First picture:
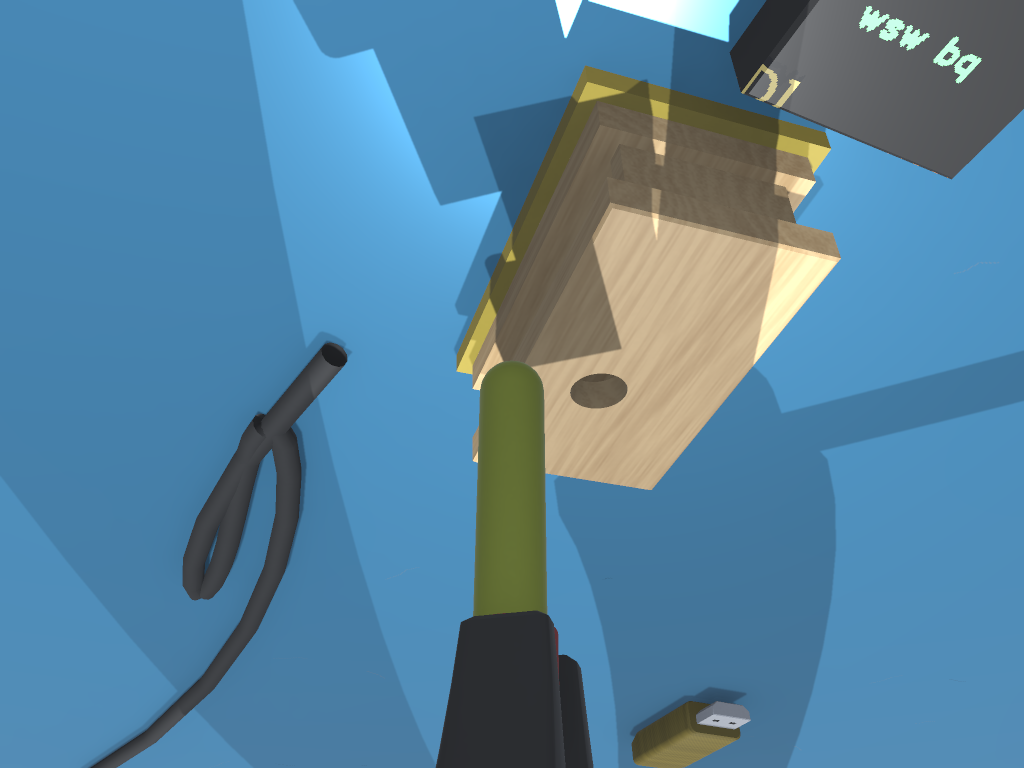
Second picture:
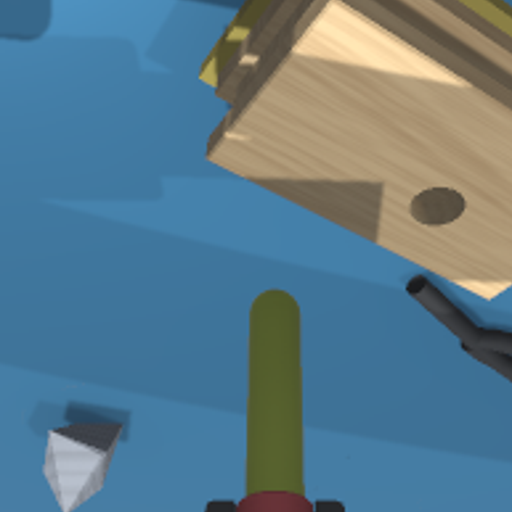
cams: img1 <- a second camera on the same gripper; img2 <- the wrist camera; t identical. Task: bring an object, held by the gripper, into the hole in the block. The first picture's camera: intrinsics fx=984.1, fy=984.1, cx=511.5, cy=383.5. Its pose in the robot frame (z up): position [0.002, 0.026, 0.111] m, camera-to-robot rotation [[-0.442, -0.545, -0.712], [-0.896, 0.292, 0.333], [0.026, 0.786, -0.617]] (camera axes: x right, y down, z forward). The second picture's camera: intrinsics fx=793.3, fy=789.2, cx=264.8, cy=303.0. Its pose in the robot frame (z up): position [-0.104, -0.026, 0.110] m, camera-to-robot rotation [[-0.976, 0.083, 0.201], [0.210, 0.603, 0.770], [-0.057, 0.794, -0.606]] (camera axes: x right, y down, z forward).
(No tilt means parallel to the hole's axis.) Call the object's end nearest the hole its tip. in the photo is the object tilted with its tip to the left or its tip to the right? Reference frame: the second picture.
left

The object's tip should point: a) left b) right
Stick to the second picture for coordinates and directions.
b

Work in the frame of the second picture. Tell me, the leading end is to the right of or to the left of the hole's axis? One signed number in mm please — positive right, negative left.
-25

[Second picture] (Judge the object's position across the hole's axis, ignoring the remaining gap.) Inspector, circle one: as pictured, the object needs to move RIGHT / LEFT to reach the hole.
Right

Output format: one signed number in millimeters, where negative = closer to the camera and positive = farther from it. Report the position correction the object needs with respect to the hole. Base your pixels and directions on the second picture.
-5

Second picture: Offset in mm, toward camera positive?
-5 mm

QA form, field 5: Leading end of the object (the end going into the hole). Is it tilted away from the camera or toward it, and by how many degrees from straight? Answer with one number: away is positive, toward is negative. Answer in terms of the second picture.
-3°

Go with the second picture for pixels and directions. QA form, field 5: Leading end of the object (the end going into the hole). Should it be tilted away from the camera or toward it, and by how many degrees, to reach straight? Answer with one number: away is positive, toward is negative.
3°

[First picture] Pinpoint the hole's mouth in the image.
(598, 391)

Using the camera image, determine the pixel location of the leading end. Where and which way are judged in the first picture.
(512, 366)

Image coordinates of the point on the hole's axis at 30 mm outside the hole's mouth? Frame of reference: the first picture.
(617, 578)

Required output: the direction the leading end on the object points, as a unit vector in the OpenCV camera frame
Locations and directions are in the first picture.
[0.01, -0.82, 0.57]

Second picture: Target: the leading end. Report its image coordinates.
(274, 294)

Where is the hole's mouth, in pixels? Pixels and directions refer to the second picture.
(437, 206)

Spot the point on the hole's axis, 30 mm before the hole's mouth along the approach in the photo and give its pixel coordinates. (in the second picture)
(454, 373)

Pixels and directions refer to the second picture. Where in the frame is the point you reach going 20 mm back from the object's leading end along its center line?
(274, 413)

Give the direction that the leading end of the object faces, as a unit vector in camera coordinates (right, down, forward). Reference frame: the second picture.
[0.01, -0.82, 0.57]

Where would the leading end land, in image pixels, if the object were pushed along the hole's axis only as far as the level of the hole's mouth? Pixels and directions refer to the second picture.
(278, 232)

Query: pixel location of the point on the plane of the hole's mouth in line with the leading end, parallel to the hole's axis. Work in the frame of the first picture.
(509, 291)
